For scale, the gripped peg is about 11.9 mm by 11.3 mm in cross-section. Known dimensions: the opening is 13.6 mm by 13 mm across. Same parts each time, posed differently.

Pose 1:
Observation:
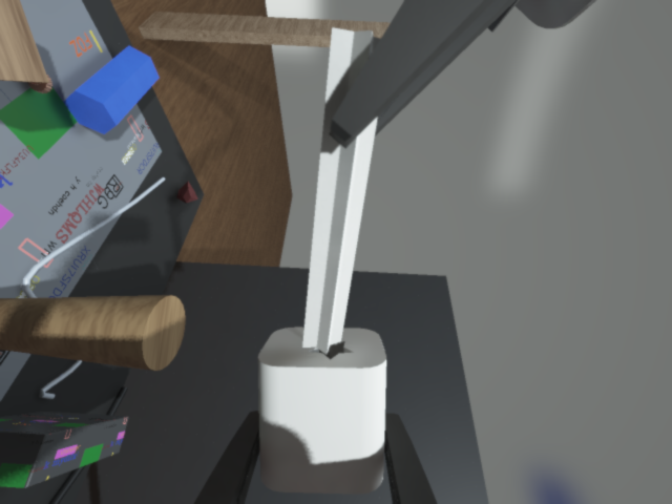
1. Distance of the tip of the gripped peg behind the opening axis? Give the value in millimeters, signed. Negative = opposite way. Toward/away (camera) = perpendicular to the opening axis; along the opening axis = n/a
1.1

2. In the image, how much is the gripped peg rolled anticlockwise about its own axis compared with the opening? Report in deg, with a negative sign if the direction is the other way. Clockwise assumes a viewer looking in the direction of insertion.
22.0

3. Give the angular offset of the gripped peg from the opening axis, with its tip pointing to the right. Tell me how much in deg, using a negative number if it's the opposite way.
-5.8

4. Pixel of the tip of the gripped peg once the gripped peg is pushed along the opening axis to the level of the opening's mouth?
(320, 347)

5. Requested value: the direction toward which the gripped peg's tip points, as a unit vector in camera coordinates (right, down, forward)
[-0.12, 0.90, 0.42]

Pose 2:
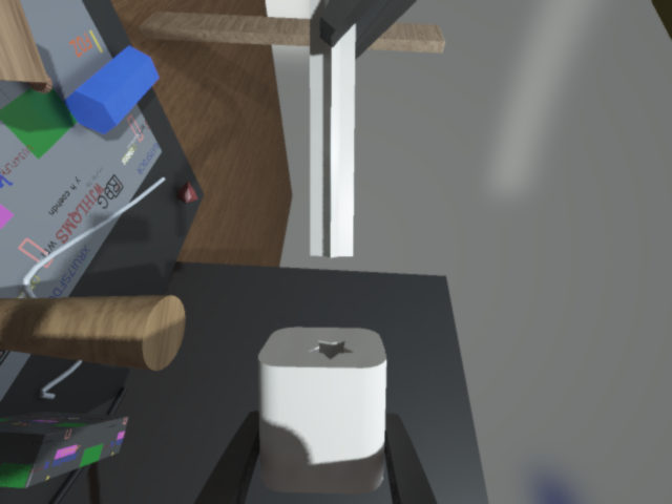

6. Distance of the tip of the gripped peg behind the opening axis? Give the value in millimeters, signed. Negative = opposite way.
0.0

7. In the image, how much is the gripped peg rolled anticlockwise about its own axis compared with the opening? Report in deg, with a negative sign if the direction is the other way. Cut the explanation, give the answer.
0.0

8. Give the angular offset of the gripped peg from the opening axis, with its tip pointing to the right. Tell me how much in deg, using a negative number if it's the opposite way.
0.0

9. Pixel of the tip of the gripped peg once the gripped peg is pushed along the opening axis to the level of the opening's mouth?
(331, 348)

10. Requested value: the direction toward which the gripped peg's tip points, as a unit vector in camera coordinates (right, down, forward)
[-0.01, 0.99, 0.10]
